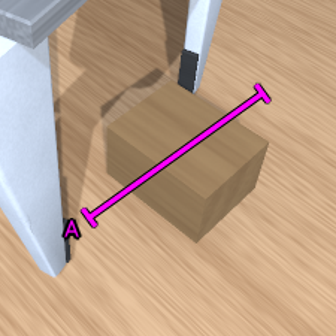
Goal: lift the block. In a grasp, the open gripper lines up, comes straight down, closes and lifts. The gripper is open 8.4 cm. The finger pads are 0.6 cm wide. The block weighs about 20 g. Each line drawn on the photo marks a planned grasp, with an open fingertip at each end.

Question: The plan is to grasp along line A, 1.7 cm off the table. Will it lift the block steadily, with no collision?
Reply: Yes
